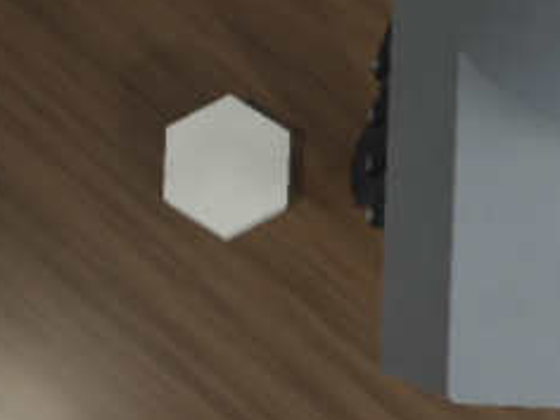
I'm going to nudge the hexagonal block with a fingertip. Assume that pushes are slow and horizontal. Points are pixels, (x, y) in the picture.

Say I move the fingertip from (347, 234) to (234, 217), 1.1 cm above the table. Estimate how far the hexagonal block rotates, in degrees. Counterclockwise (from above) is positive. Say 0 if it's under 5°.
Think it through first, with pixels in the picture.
In the picture, it goes mostly left.
The center of mass is at (227, 169).
The push's line passes below the center of mass.
Pushing left, below the center of mass, turns it clockwise.
Answer: -33
